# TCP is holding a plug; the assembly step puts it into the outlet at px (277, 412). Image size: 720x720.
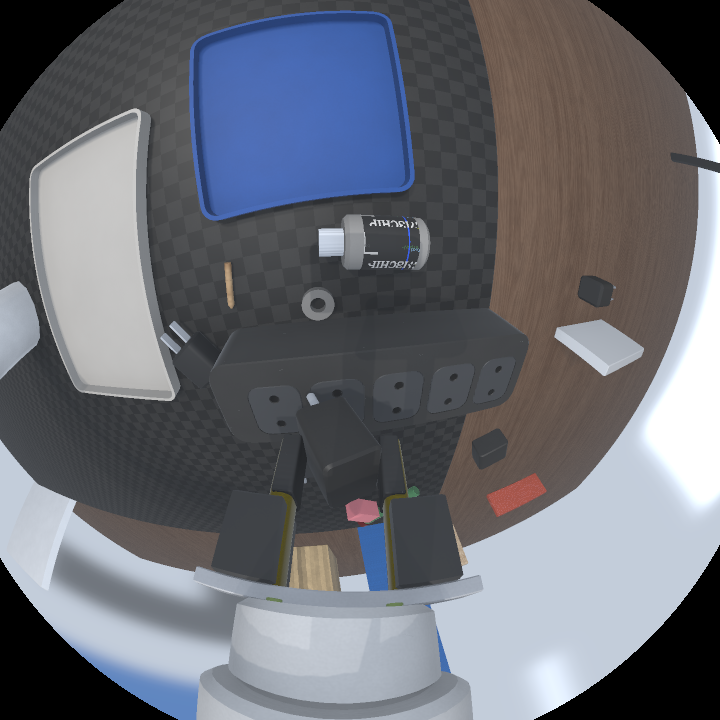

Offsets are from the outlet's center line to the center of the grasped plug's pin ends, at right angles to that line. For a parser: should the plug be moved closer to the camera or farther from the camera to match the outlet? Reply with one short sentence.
It should be moved farther from the camera.

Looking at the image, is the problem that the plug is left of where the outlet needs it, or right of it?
It's right of it.

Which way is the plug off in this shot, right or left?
It's off to the right.

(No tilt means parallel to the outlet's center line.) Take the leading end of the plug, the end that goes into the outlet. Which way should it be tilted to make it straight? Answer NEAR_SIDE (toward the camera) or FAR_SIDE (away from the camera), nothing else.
NEAR_SIDE

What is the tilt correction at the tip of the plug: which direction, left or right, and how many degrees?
Right, 18.4°
